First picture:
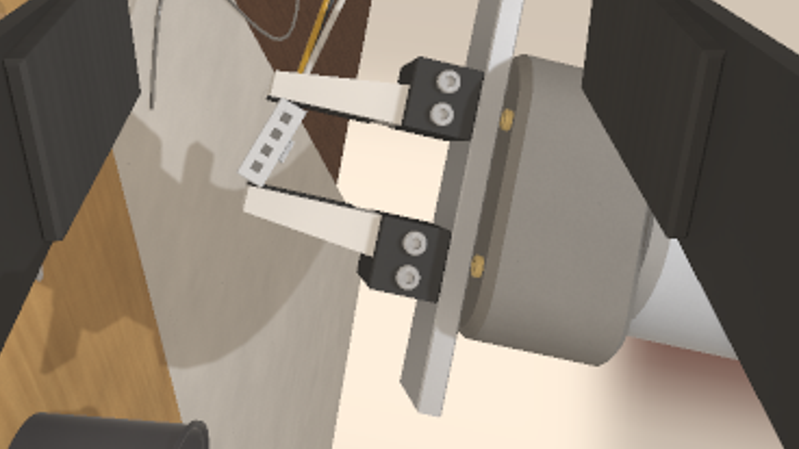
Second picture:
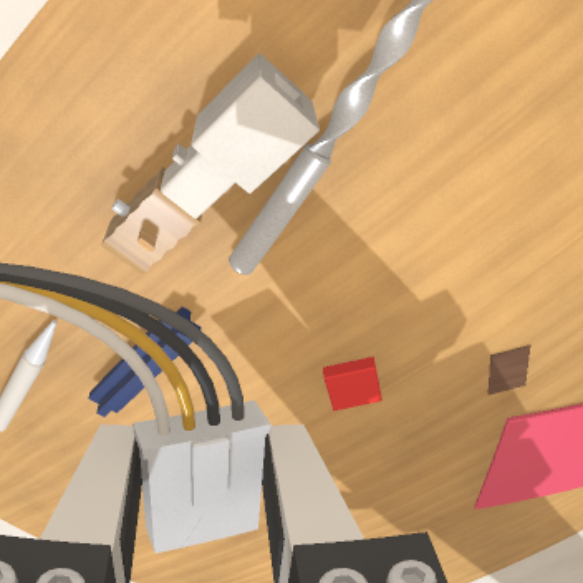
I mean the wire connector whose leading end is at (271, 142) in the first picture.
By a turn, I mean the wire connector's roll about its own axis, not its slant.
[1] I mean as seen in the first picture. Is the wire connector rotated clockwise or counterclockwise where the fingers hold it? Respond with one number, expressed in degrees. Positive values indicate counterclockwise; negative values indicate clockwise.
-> -18
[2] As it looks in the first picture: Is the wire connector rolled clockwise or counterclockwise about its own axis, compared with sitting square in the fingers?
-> clockwise
